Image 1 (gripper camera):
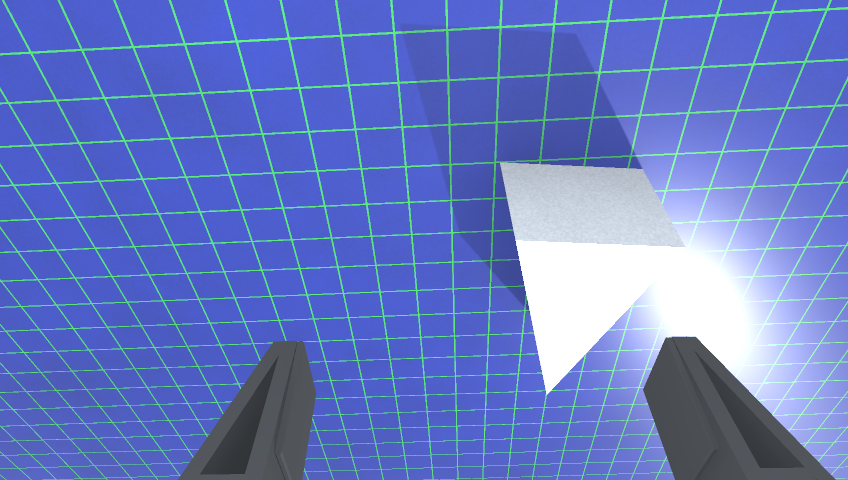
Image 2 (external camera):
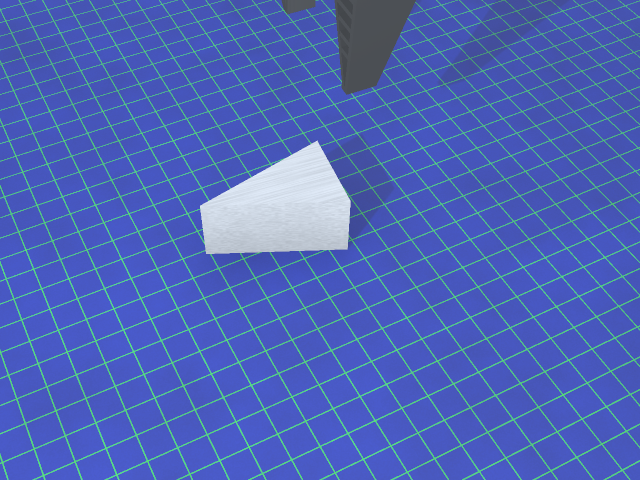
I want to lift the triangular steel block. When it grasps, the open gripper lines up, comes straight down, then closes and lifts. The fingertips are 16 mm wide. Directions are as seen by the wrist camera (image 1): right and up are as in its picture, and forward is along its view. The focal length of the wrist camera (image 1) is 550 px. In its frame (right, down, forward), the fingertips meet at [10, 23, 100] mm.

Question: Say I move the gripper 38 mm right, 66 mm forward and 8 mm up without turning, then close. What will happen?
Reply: It's held firmly, and lifts cleanly.

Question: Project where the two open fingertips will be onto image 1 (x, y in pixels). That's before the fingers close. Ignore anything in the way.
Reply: [480, 289] and [687, 287]

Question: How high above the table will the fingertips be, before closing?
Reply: 30 mm

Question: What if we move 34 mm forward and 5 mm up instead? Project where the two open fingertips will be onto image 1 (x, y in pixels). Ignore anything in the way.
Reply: [339, 315] and [594, 312]

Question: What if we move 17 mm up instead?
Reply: [310, 274] and [653, 270]

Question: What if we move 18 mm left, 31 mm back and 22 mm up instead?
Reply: [117, 249] and [613, 243]

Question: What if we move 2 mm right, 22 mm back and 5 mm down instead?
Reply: [289, 440] and [730, 435]

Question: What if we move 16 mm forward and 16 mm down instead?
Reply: [326, 425] and [621, 422]

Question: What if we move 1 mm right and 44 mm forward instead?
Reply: [349, 329] and [586, 326]

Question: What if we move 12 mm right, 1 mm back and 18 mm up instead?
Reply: [376, 271] and [724, 266]

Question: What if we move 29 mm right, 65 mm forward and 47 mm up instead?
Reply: [452, 160] and [660, 158]
